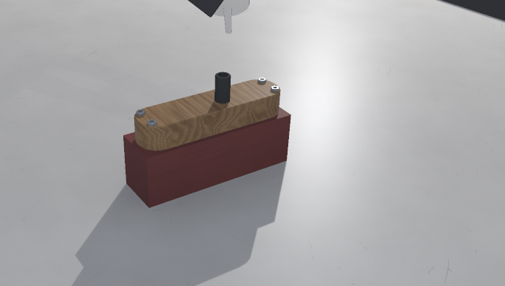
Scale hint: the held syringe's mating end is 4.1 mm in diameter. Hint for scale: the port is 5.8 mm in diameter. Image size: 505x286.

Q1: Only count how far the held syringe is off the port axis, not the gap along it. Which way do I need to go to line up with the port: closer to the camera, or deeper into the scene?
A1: Deeper into the scene.

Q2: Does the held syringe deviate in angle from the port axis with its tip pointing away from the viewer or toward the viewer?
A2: Away

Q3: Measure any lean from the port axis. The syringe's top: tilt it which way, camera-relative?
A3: Away from the camera.

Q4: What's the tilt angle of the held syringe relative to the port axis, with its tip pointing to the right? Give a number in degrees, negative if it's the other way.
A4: 4

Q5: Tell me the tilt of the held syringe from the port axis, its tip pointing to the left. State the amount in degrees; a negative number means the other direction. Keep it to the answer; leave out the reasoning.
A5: -4

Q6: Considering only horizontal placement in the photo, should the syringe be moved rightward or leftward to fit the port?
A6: It should be moved leftward.

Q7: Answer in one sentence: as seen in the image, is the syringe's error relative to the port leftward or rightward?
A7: Its error is rightward.

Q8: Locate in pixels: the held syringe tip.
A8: [228, 31]

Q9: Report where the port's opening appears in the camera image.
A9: [223, 74]

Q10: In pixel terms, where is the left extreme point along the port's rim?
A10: [217, 74]

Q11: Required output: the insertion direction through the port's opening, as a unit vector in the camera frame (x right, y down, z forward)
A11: [-0.03, 0.83, 0.55]

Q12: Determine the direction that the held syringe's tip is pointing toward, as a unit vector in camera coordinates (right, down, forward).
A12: [0.04, 0.66, 0.75]

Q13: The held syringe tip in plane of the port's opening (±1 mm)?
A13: No

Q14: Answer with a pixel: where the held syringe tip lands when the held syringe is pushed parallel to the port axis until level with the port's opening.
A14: [227, 77]

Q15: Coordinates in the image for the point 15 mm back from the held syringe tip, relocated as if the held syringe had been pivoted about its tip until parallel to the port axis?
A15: [229, 3]

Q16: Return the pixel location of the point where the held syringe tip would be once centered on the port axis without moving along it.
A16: [224, 29]
